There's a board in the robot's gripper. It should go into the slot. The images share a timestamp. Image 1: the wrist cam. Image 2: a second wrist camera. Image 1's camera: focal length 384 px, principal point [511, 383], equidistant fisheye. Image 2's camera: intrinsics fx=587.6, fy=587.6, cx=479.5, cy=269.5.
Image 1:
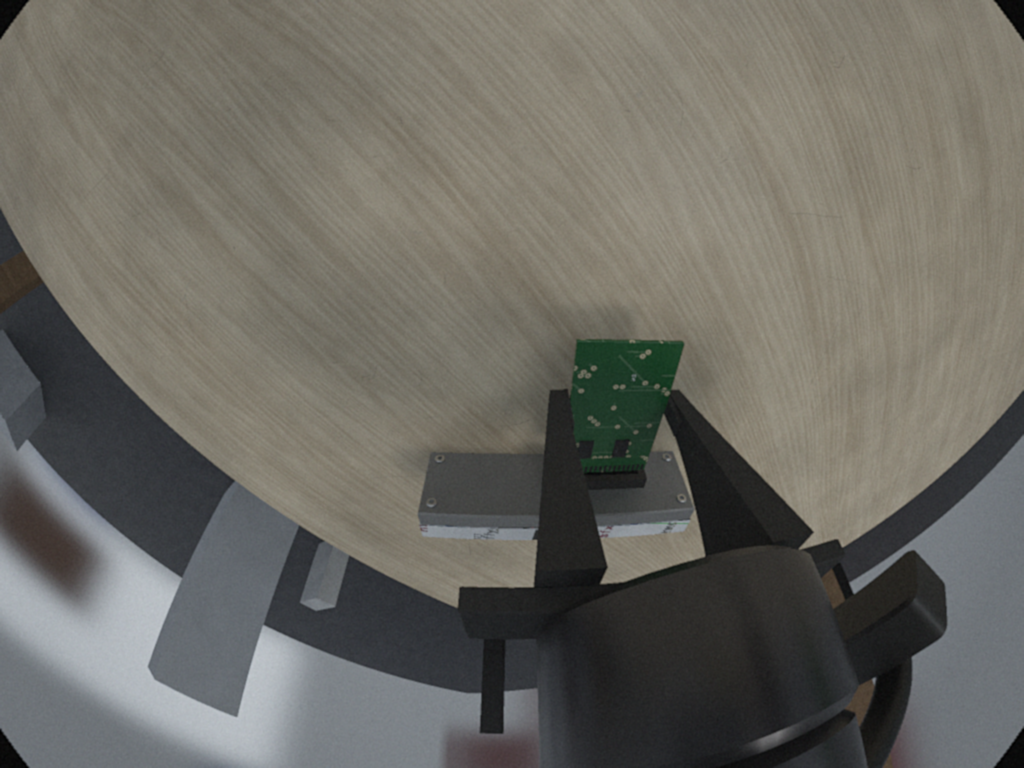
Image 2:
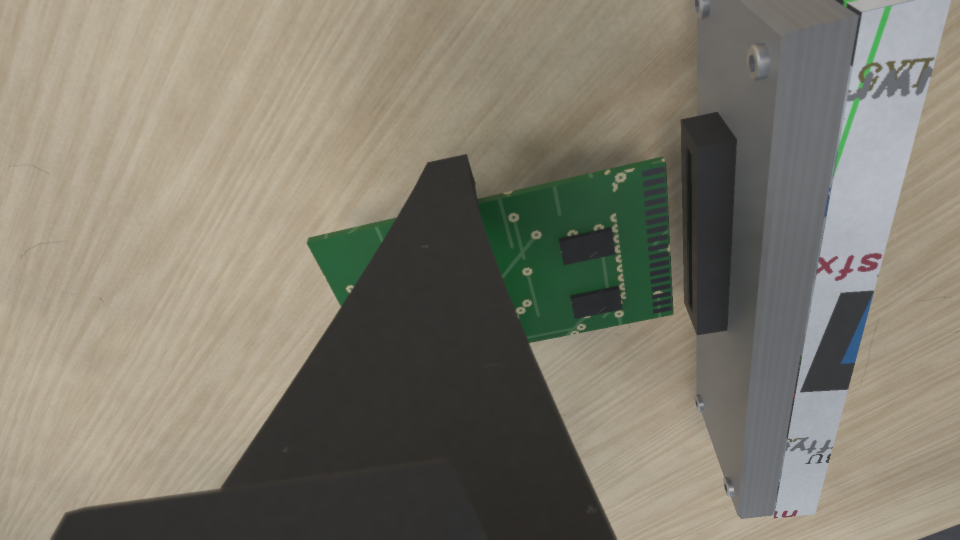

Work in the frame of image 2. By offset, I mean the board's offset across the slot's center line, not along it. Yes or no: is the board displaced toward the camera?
Yes

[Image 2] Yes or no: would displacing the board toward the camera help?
No

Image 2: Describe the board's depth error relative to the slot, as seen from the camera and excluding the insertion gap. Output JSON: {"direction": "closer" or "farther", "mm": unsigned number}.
{"direction": "closer", "mm": 3.3}

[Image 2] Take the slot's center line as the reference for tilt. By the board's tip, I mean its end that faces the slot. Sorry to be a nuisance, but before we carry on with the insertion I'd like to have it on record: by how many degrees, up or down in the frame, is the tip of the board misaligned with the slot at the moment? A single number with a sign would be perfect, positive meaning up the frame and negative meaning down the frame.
+2°

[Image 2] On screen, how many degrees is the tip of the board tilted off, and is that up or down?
2°, up

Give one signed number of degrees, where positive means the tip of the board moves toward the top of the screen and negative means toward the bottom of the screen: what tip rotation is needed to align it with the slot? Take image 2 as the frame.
-2
